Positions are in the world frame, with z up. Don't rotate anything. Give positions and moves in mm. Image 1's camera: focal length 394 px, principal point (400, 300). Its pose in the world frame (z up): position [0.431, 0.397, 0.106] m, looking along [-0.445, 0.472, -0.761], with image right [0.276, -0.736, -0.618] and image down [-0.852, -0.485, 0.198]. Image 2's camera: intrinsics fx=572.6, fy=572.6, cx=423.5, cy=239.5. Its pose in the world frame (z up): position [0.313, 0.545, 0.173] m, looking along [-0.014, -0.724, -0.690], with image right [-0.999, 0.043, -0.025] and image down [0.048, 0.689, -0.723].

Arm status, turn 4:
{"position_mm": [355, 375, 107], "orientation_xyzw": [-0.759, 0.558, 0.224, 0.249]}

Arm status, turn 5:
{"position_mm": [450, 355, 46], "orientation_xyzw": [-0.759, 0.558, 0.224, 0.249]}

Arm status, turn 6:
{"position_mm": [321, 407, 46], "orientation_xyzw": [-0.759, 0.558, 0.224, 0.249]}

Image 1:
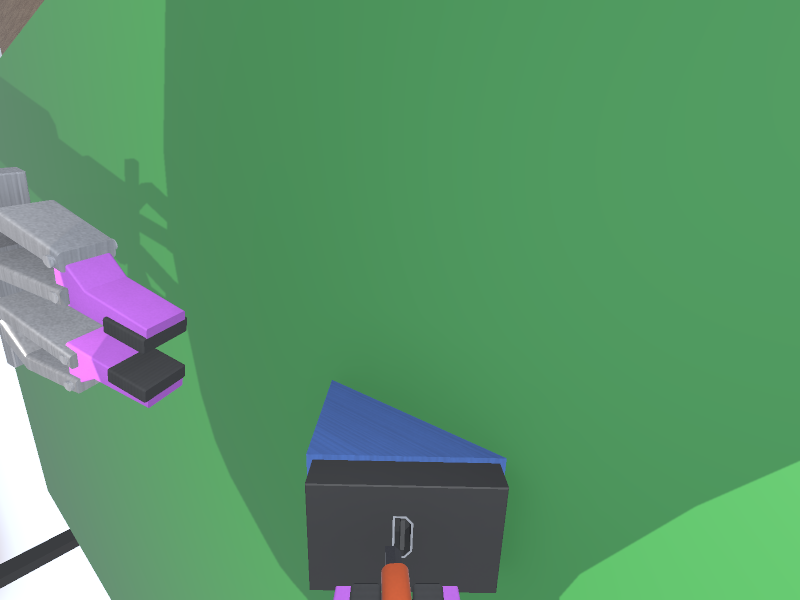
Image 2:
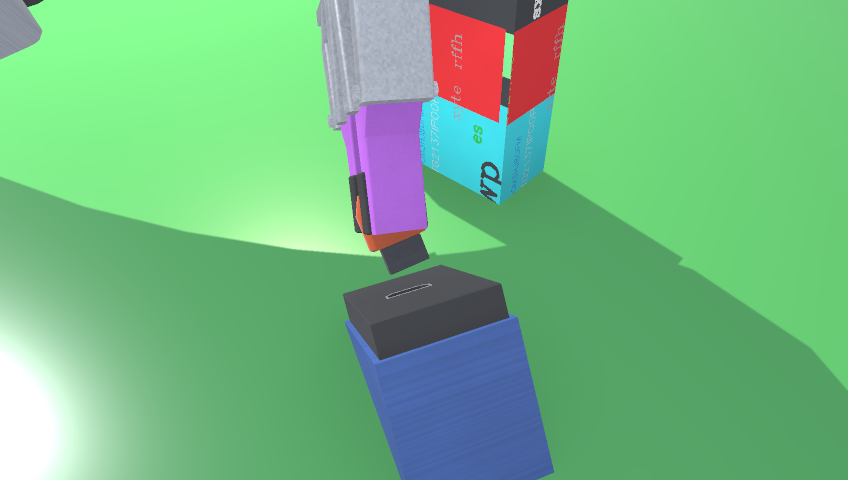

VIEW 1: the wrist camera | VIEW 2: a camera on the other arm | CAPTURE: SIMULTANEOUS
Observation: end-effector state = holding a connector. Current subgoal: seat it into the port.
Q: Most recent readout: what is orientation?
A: [-0.759, 0.558, 0.224, 0.249]
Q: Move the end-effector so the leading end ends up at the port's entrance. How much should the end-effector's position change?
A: [1, 3, -8]
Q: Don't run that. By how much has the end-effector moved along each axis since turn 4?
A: [-34, 32, -61]
